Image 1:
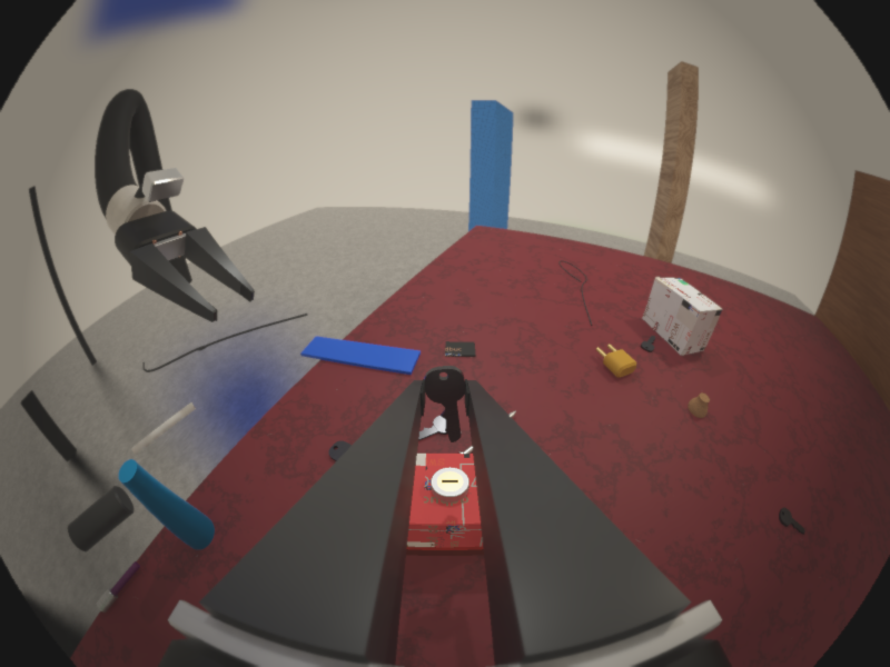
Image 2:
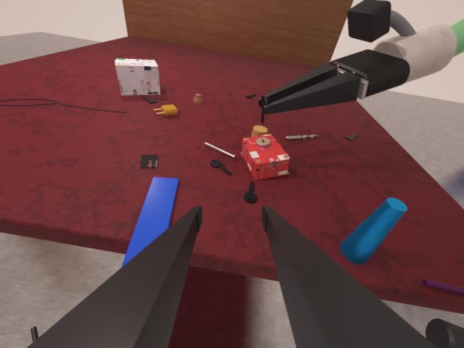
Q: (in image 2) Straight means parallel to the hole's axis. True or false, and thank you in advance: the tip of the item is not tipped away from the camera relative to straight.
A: False
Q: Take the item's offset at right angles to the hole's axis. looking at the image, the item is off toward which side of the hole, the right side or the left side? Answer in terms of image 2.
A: the left side
